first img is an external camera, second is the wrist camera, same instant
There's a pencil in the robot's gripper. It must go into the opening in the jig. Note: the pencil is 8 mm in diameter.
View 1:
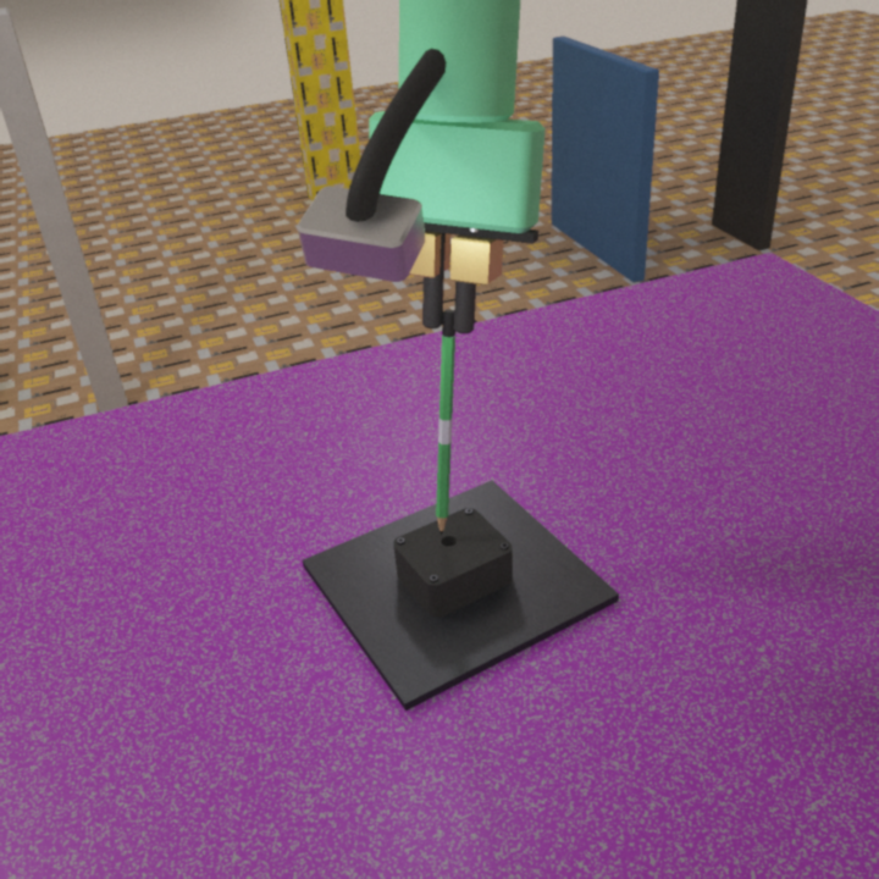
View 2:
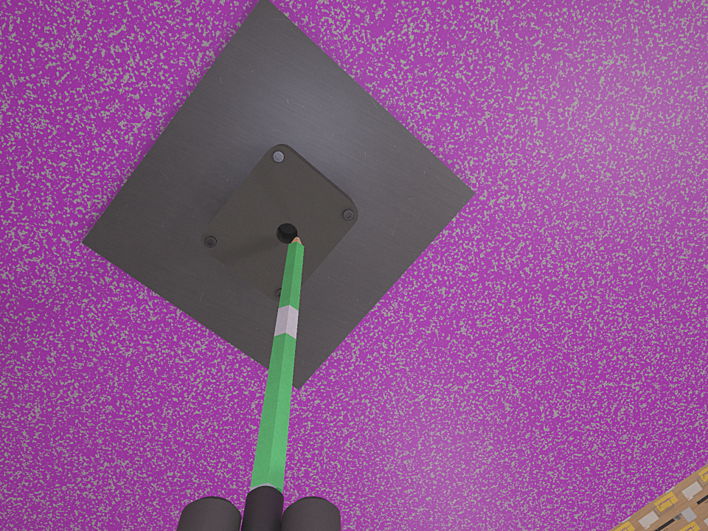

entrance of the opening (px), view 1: (449, 541)
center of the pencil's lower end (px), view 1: (441, 534)
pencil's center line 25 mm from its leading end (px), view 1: (442, 500)
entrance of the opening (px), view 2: (286, 233)
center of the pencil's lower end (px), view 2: (297, 236)
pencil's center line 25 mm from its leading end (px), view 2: (294, 260)
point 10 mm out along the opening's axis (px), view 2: (285, 238)
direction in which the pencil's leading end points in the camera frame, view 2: [-0.06, -0.46, 0.88]
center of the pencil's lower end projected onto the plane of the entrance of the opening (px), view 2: (297, 234)
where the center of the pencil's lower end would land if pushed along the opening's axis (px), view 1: (441, 539)
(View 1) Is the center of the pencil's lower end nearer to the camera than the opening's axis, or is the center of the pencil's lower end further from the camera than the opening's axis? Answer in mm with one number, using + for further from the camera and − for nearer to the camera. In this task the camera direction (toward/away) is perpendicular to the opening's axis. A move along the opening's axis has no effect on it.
+2
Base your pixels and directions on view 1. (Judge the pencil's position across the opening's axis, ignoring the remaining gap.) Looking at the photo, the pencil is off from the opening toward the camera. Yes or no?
No
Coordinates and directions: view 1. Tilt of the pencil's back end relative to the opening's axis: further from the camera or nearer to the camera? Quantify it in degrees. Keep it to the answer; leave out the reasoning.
9.9° further
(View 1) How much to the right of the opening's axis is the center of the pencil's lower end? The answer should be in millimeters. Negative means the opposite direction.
-5
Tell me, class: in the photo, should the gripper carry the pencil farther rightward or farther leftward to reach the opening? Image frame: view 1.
It should carry it farther rightward.
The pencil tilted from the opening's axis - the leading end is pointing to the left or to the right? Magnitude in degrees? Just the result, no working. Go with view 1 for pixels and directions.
5.7° left
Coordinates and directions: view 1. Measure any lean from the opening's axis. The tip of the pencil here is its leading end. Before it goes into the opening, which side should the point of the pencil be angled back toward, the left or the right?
It should be angled back toward the right.
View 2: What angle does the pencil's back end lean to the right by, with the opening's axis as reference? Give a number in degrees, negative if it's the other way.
-1.8
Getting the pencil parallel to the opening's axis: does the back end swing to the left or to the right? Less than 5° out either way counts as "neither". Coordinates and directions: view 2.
neither
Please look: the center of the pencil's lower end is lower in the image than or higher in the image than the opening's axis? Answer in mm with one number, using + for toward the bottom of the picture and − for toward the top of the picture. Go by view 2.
+1
